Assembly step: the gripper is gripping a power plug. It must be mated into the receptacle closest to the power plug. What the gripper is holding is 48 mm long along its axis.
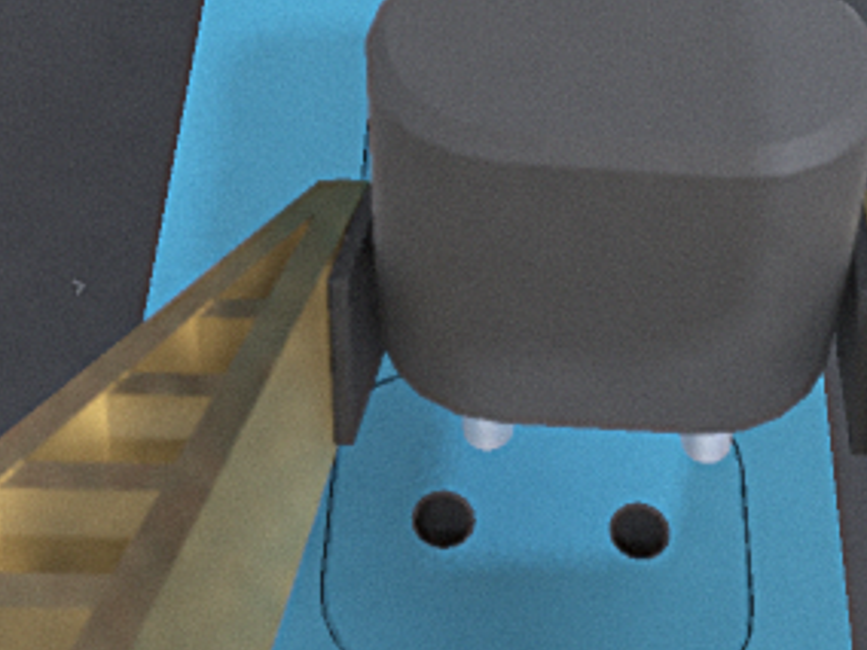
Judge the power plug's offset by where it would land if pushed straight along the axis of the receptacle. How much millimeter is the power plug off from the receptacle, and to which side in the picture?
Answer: 2.4 mm to the right

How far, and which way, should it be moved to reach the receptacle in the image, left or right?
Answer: 2.4 mm left

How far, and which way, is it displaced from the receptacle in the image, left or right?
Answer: 2.4 mm right

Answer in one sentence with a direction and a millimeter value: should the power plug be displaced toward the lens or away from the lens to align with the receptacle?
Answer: It should be displaced 2.0 mm away from the lens.

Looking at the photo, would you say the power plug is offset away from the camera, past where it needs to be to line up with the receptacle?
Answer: No

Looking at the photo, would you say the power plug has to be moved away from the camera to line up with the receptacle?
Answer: Yes

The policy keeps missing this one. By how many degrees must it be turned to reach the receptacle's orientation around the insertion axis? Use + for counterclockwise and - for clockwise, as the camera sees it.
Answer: 4°

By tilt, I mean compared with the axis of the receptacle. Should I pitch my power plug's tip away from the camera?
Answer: Yes.

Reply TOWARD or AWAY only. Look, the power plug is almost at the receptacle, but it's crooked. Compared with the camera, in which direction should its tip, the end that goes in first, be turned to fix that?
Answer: AWAY

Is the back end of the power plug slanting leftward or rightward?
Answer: It slants leftward.

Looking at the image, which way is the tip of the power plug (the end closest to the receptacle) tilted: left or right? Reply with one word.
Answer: right

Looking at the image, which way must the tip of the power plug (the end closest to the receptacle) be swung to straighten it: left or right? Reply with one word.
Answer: left
